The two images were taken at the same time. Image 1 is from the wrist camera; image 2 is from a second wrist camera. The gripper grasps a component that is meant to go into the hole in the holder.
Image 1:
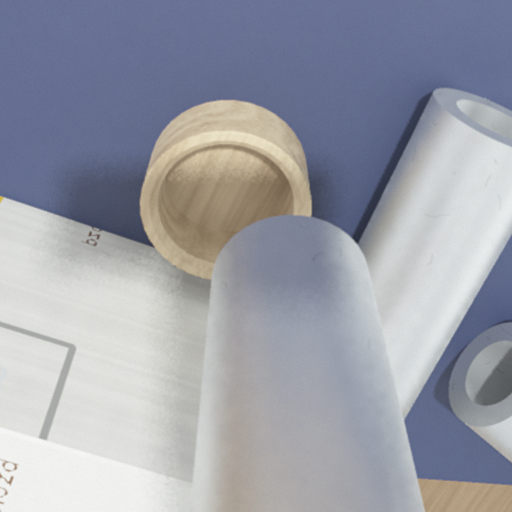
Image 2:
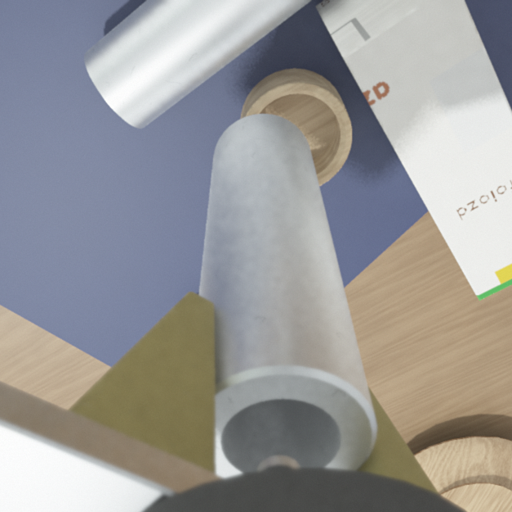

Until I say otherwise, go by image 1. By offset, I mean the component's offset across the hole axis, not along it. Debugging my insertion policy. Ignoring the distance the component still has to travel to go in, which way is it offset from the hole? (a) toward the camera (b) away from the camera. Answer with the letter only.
a

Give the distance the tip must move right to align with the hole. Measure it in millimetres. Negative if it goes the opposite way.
-15.7

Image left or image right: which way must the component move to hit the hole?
Image left

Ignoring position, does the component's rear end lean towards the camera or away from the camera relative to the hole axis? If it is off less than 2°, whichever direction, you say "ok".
ok

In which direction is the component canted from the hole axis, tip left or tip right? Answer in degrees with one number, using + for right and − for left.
0
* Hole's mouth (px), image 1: (225, 209)
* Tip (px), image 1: (290, 283)
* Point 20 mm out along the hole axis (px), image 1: (222, 251)
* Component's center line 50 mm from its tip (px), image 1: (302, 467)
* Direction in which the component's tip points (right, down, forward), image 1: [0.00, -0.37, 0.93]
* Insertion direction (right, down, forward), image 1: [0.00, -0.37, 0.93]
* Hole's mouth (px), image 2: (296, 140)
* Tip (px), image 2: (262, 163)
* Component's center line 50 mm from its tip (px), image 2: (266, 231)
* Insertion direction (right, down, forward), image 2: [0.00, -0.58, 0.81]
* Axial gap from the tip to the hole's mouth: 38.0 mm
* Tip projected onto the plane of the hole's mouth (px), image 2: (260, 126)
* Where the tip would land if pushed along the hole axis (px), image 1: (284, 199)

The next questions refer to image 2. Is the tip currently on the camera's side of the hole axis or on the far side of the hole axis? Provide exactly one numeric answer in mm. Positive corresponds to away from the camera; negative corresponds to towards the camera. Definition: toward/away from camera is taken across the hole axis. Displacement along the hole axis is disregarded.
-8.4

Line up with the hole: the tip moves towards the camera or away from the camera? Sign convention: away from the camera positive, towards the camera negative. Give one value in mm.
8.4
